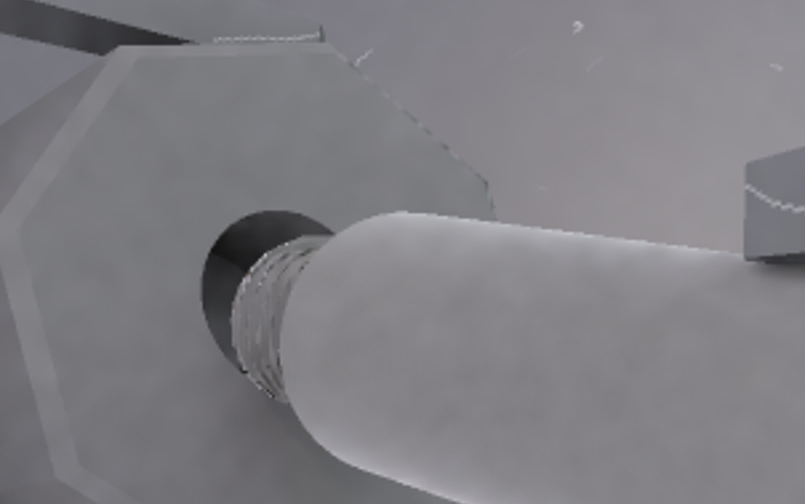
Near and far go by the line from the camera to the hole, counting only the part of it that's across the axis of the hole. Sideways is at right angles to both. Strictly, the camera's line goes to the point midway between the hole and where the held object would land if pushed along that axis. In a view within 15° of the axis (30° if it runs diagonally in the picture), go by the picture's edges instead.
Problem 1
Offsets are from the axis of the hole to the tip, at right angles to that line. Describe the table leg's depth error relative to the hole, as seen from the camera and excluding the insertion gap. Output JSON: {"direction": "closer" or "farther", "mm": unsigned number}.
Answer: {"direction": "closer", "mm": 1.0}
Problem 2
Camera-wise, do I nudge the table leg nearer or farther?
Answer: farther
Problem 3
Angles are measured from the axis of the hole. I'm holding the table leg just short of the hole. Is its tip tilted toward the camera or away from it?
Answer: Away from the camera.
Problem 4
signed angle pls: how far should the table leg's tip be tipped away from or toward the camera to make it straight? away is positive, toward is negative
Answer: -11°
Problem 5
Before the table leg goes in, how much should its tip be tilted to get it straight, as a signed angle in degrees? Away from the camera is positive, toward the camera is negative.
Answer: -11°
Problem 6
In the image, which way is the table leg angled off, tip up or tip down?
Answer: Tip up
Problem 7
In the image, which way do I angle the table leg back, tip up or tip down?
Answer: Tip down
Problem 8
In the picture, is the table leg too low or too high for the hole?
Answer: It's too low in the picture.
